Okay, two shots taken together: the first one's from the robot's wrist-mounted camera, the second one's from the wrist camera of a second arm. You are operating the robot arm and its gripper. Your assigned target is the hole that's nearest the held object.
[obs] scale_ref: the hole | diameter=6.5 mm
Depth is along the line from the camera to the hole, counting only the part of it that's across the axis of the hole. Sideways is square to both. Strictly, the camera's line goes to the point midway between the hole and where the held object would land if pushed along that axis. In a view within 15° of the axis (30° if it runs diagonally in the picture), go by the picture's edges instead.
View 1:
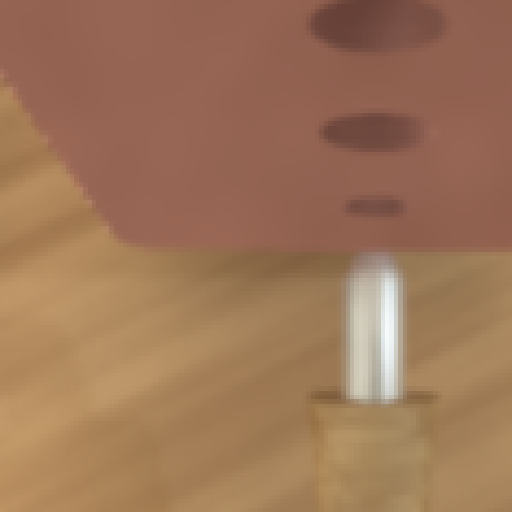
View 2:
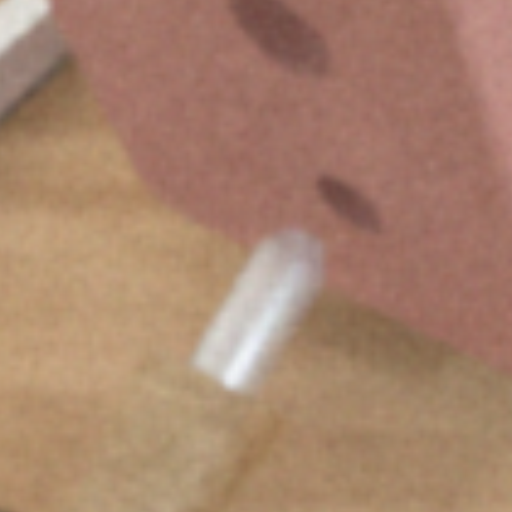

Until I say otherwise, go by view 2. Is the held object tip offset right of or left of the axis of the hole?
Left
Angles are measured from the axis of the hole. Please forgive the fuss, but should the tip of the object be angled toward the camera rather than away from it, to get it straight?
No
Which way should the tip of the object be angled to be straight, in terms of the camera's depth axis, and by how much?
Away from the camera, 14°
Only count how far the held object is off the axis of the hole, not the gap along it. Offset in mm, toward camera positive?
1.1 mm
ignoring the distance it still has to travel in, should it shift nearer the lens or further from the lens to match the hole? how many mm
further from the lens, 1.1 mm
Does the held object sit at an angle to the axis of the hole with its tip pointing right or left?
Left
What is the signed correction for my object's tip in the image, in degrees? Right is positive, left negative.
9°
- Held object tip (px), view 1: [374, 251]
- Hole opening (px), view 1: [376, 207]
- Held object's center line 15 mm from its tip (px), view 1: [373, 412]
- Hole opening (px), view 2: [349, 204]
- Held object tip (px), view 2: [307, 235]
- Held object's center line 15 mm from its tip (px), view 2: [209, 401]
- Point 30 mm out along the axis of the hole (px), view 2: [110, 489]
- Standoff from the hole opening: 4.7 mm
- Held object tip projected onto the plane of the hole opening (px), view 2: [343, 193]
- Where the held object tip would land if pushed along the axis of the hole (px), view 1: [374, 202]
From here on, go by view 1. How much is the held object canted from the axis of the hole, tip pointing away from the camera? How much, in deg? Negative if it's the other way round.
-17
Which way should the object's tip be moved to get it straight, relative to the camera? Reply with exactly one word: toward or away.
away
